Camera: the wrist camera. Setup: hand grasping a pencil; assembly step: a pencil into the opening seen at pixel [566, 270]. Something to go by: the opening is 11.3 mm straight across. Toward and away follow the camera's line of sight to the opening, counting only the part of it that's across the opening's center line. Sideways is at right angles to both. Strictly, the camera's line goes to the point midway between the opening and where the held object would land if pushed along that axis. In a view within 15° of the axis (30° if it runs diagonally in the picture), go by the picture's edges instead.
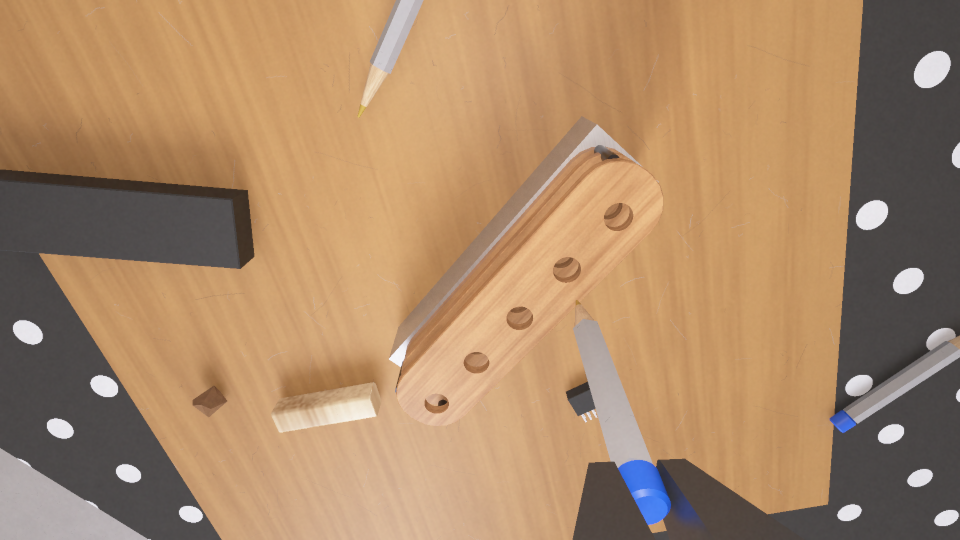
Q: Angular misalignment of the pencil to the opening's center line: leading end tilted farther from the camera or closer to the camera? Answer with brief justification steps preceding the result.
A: If it were straight, the pencil would be seen about 29° from end-on
It's seen about 27° from end-on
Its tail end leans 29 - 27 = 2° closer to the camera, so its leading end points farther from the camera
Answer: Farther
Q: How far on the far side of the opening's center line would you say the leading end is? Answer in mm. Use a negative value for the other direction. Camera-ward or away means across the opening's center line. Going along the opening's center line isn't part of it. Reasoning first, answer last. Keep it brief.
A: Leading end at (576, 301), opening at (566, 270)
Gap along the axis ≈ 1.8 mm
Pushed straight in, it lands at (576, 299)
Its miss has a component of 30.3 px farther from the camera
Scale that way ≈ 2.2 px/mm
Offset = 30.3 / 2.2 = 13.8 mm
Answer: 13.8
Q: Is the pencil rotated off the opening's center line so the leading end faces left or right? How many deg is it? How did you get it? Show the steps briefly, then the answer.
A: Leading end at (576, 301)
50 mm back along its center line: (600, 371)
If it were straight, that would be at (606, 373)
The difference has a component of 4.8 px left
At about 3.24 px/mm, that's 4.8 / 3.24 = 1.5 mm
Its tail end leans asin(1.5 / 50) = 2° that way, so its leading end points right
Answer: Right, 2°
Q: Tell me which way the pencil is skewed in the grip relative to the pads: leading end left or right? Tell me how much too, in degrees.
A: Right, 4°
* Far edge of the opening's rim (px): (571, 281)
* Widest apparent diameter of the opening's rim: 28 px
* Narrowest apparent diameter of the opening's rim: 25 px
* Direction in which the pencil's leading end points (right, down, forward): [0.04, -0.38, 0.92]
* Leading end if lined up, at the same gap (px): (567, 271)
